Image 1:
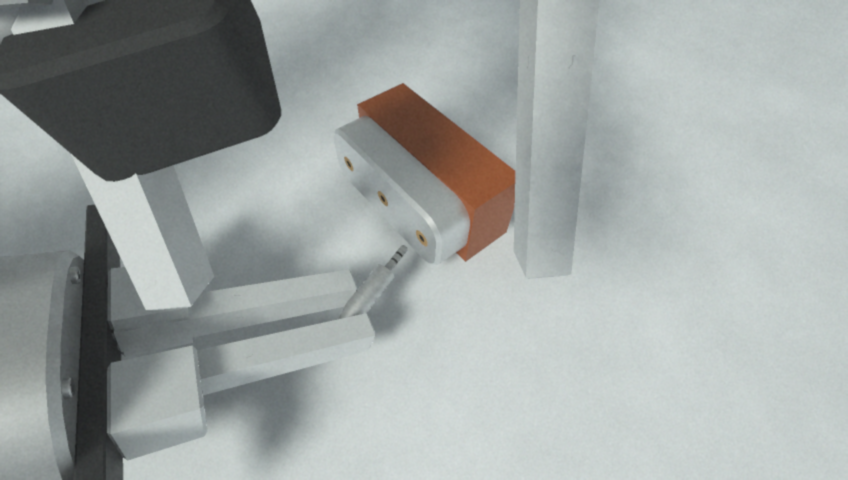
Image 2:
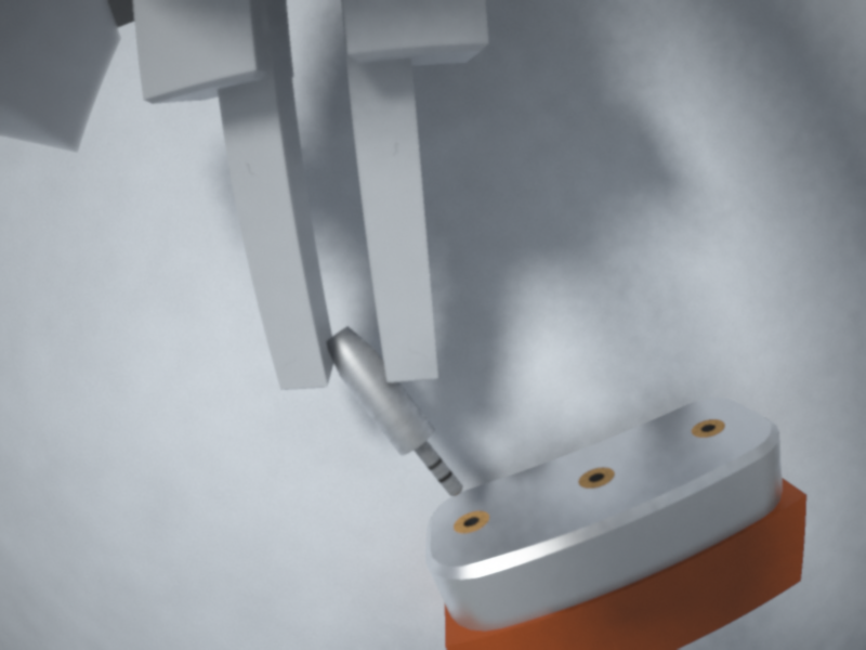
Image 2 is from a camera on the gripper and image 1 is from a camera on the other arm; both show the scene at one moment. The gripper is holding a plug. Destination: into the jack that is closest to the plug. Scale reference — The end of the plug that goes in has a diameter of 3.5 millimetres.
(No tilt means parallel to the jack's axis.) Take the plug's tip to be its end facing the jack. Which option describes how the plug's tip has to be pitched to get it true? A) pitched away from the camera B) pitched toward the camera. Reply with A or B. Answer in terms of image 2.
A

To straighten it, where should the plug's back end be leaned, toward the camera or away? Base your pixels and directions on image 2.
It should be leaned toward the camera.

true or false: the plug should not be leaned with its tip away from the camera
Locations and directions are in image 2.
false

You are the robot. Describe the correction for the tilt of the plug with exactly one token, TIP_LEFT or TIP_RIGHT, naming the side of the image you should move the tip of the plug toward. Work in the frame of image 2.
TIP_LEFT

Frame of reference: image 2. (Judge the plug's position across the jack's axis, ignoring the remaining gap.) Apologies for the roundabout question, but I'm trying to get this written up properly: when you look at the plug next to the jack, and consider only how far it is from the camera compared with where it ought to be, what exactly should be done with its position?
Move it farther from the camera

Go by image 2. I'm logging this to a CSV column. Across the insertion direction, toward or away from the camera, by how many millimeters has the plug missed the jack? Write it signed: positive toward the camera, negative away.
2

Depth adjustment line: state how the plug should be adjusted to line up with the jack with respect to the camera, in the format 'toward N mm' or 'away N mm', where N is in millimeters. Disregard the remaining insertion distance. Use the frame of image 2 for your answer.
away 2 mm
